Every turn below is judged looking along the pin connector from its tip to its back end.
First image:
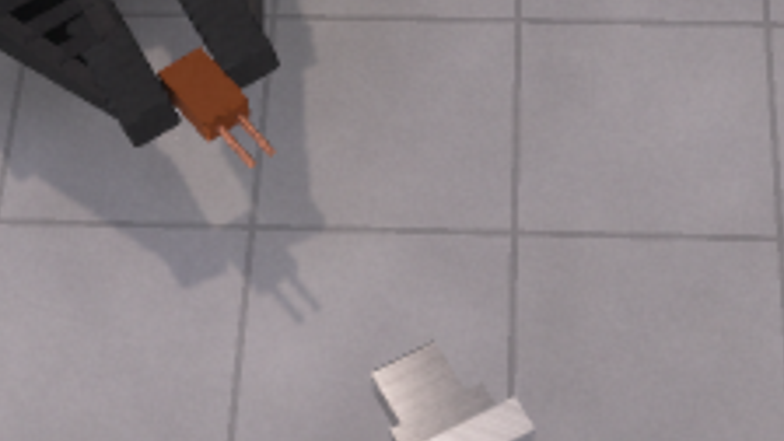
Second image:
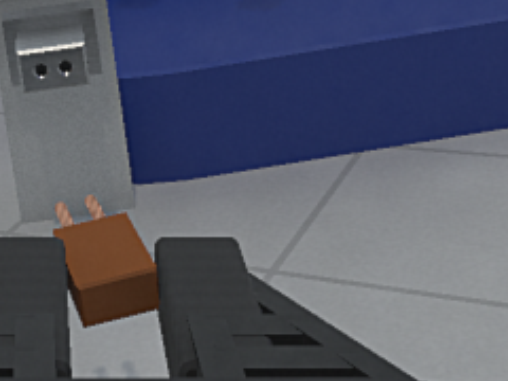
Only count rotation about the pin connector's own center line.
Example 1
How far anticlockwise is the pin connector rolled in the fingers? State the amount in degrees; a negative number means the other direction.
-10
